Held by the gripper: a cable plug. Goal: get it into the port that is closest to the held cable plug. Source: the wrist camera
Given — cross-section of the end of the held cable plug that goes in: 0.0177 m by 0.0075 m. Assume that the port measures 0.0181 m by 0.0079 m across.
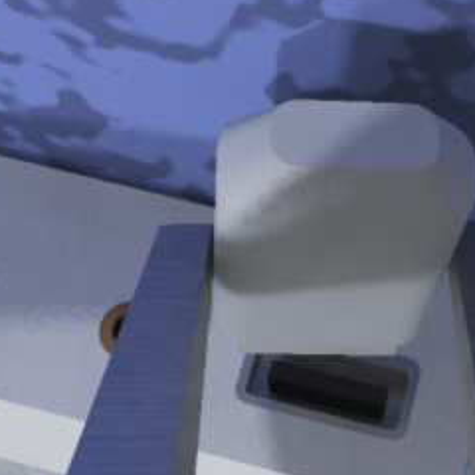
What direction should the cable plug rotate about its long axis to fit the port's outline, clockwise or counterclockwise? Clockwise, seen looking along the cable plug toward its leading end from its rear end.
Clockwise

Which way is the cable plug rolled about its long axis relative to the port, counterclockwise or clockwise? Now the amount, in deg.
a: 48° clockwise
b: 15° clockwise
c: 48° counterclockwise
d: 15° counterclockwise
d

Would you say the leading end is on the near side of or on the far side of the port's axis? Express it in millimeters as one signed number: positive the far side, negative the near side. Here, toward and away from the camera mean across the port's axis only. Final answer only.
3

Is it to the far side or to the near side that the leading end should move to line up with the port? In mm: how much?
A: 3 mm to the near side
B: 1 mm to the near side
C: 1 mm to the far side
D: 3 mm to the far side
A

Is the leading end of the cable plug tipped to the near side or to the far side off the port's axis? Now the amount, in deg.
Far side, 1°

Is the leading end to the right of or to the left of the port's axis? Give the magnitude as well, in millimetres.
Left, 2 mm

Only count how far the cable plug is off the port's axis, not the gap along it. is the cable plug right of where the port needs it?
no
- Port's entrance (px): (328, 380)
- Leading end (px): (315, 322)
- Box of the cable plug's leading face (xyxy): [233, 288, 395, 356]
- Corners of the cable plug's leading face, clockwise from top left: (235, 288), (393, 292), (395, 356), (233, 353)
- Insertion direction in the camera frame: [-0.04, 0.49, 0.87]
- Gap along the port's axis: 11 mm
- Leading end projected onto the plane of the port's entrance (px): (314, 358)
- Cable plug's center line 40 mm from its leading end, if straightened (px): (320, 144)
